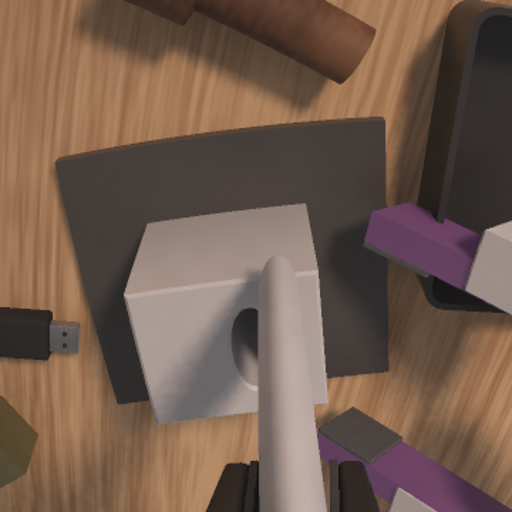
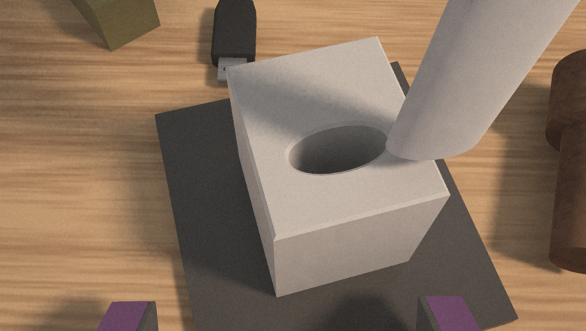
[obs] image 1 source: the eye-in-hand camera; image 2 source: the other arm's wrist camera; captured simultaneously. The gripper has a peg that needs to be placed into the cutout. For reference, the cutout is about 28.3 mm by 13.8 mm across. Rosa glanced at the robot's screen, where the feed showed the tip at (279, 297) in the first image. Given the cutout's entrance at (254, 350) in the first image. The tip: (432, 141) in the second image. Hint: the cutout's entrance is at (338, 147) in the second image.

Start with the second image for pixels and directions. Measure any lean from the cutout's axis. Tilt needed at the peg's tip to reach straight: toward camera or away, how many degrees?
Away, 3°
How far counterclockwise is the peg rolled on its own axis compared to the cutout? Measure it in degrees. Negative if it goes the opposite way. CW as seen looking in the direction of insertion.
-3
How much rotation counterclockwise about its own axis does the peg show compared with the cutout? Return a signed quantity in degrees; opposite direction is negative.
-3
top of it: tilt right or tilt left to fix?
left
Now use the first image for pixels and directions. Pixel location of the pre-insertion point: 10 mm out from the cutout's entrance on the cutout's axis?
(255, 368)
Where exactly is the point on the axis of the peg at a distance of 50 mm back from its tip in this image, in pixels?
(284, 392)
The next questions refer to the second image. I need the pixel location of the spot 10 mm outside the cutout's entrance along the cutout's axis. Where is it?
(342, 127)
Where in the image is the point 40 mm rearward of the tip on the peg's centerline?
(497, 29)
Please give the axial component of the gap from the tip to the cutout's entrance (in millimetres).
8.6 mm
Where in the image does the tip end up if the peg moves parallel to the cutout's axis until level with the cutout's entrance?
(425, 157)
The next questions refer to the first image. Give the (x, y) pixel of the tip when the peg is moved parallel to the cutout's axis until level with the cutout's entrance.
(278, 283)
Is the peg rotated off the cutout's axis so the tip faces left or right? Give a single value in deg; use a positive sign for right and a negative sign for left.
+1
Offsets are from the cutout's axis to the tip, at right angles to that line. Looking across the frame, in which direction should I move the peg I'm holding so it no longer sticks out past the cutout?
To the left.
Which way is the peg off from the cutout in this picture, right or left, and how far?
Right, 7.7 mm
